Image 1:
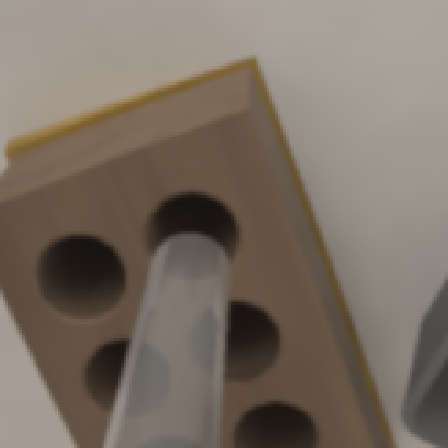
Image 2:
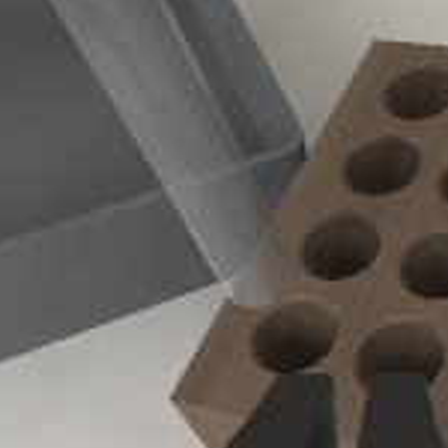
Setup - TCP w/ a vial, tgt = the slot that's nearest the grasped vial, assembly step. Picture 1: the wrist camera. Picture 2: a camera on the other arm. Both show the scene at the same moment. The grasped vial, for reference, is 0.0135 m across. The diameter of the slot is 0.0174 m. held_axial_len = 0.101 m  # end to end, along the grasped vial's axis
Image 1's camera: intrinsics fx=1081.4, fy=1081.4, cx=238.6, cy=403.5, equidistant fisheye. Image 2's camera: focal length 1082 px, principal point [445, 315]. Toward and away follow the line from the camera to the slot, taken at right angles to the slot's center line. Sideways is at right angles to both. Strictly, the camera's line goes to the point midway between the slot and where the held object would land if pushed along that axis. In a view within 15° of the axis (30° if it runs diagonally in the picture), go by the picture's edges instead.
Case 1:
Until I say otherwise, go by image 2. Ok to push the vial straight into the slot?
Yes. It's lined up and straight, so slide it straight in.
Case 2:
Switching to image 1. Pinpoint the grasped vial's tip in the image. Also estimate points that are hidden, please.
[191, 268]
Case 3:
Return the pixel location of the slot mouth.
[192, 238]
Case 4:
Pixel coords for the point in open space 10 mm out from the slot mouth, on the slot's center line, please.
[189, 256]
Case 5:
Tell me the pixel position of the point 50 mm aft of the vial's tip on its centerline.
[169, 399]
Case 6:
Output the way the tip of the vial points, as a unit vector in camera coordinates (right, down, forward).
[0.01, -0.45, 0.89]
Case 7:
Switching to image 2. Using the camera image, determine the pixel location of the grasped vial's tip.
[263, 281]
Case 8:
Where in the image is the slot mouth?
[293, 334]
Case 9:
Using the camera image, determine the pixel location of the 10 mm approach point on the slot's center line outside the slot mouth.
[277, 304]
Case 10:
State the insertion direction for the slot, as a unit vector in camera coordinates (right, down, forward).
[0.20, 0.58, 0.79]
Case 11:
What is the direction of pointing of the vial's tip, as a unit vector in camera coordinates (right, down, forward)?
[0.20, 0.58, 0.79]
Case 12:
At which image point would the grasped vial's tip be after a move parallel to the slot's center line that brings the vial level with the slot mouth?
[291, 332]
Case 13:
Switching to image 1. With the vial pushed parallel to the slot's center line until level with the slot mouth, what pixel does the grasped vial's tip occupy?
[196, 238]
